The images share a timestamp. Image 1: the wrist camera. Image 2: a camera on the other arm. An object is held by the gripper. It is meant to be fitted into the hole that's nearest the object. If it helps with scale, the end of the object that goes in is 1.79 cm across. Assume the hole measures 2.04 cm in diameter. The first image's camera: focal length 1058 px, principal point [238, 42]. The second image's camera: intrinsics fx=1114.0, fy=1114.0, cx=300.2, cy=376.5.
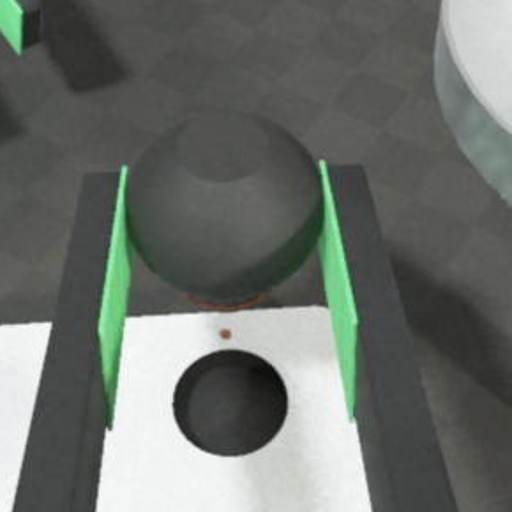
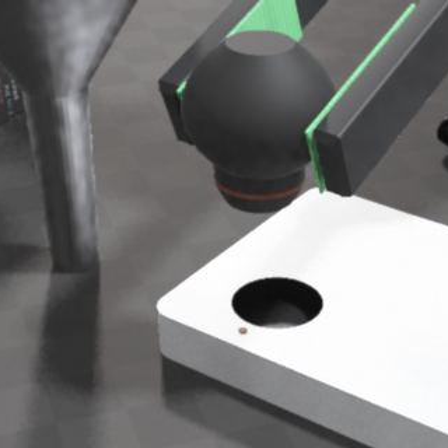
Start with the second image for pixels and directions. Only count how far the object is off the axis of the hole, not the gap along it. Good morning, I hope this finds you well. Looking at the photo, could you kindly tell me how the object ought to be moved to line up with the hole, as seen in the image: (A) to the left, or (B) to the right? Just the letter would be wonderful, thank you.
B
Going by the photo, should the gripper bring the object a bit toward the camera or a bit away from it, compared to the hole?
A bit away from the camera, 5 mm.
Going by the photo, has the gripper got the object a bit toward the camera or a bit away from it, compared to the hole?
A bit toward the camera, 5 mm.
